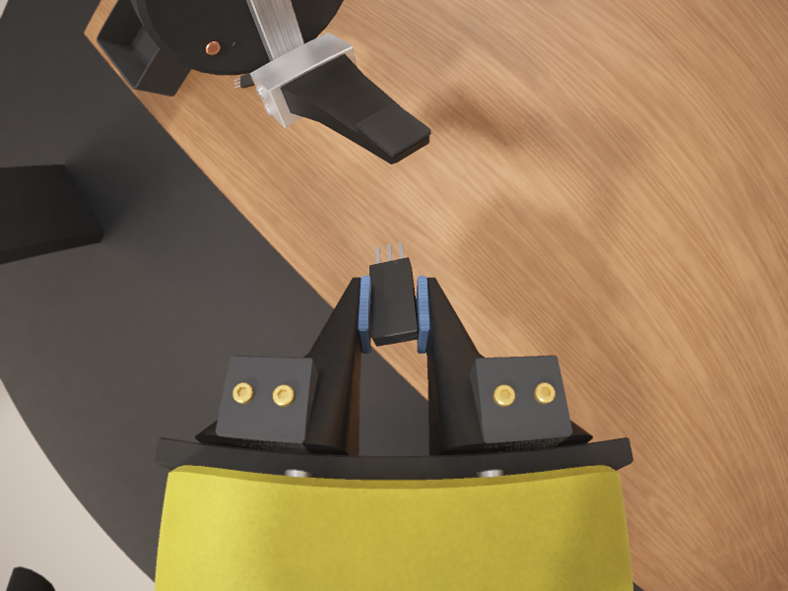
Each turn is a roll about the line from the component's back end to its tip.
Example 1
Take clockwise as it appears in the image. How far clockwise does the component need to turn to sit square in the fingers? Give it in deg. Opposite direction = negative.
+13.3

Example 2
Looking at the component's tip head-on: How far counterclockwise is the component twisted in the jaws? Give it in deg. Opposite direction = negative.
-13.3

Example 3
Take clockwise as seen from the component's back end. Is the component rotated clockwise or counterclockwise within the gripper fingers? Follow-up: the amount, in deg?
Counterclockwise, 13.3°

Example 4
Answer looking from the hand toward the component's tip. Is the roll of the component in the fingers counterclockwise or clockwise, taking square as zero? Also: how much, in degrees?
Counterclockwise, 13.3°
